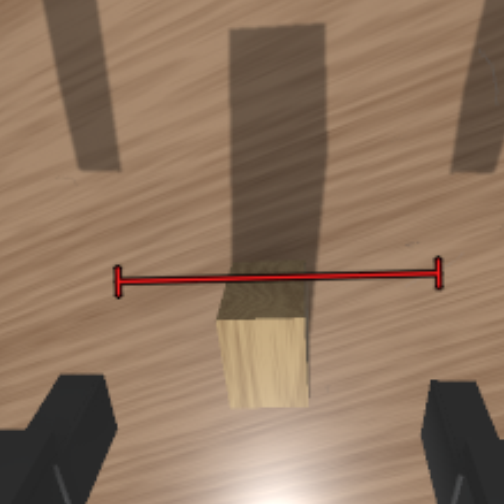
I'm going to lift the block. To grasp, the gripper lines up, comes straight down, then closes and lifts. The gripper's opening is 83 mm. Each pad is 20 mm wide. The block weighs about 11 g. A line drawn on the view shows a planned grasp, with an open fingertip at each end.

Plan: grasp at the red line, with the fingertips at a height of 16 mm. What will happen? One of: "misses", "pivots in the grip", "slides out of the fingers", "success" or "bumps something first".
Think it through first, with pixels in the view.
Open fingertips: (118, 281) and (438, 273)
Way in: clear.
The fingers overlap it by 14 mm from their tips.
Width at the pads: 21 mm
Once gripped, the pads press on it head-on.
Weight: about 11 g
Center of mass: (268, 331), 13 mm horizontally from the middle of where it's gripped
The pads can hold that.
Answer: success
